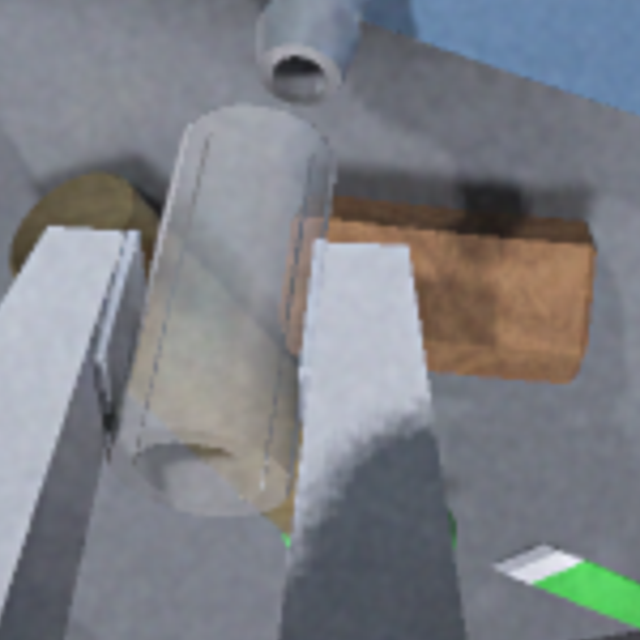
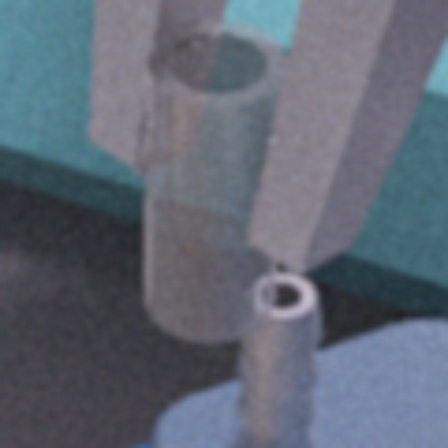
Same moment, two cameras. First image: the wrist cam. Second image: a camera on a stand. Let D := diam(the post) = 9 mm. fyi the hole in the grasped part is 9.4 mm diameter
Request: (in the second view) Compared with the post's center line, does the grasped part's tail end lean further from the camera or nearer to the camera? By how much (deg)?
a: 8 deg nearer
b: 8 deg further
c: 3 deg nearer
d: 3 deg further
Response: c
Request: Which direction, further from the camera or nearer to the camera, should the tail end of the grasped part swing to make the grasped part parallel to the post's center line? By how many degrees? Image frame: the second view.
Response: further, 3 deg
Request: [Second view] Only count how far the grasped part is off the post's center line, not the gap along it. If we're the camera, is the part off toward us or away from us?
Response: toward us
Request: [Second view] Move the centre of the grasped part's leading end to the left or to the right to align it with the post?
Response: right
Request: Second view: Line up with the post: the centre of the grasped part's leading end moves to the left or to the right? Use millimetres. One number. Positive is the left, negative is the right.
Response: -8
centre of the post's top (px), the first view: x=299, y=75
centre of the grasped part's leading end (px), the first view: x=258, y=155
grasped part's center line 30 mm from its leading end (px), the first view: x=201, y=457
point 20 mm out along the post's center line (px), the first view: x=253, y=260
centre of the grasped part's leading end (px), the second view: x=209, y=299
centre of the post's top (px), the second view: x=281, y=295
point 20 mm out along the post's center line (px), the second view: x=288, y=145
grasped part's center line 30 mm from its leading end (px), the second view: x=217, y=75
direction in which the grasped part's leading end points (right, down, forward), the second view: [0.04, 0.70, 0.71]
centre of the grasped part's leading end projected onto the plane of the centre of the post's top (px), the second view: x=209, y=317
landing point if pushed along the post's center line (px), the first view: x=263, y=135
